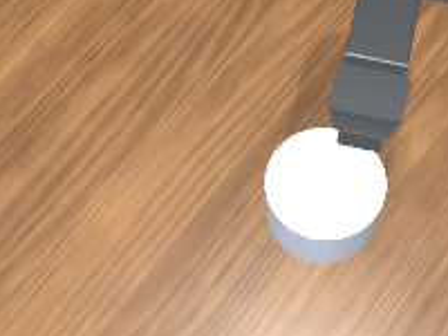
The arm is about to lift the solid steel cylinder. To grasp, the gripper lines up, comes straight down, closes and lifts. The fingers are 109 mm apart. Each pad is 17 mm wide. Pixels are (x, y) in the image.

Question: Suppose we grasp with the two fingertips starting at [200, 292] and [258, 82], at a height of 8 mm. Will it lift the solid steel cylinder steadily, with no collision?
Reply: No.
